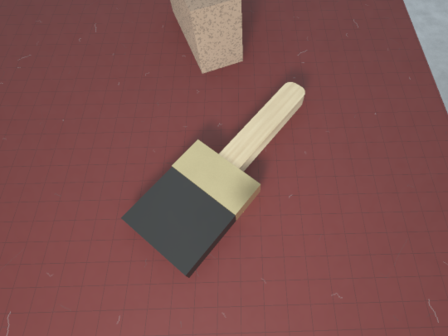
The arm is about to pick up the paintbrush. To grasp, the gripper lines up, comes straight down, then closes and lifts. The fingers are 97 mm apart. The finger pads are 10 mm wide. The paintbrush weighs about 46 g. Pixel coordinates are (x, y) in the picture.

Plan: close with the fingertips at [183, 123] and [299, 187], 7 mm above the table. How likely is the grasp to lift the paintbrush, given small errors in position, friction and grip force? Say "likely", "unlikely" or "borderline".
likely
